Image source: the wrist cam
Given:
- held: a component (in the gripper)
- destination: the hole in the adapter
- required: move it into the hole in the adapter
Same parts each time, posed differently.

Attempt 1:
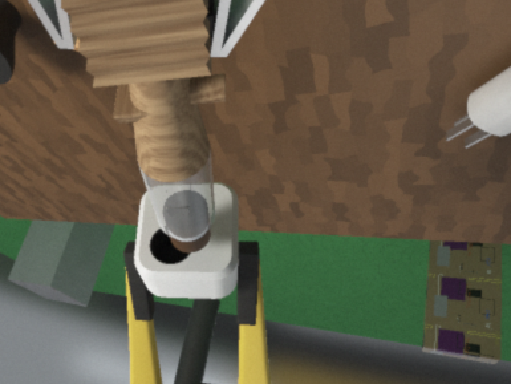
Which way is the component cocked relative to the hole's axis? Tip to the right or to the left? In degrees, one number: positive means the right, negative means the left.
0.0
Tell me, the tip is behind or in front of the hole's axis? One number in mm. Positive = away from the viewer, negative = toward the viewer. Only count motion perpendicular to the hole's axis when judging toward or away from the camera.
-1.5
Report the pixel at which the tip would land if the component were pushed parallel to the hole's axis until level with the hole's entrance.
[192, 242]
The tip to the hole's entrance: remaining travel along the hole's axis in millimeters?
5.5 mm

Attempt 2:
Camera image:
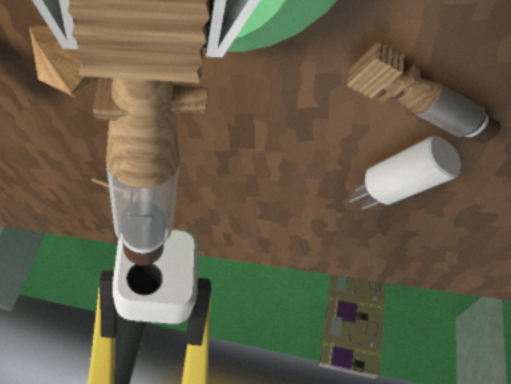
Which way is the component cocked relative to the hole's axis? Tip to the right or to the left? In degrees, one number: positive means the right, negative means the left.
0.0
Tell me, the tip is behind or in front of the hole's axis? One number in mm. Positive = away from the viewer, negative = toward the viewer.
-5.3
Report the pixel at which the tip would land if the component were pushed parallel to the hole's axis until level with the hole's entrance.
[143, 289]
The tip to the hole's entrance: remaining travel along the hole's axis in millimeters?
39.7 mm
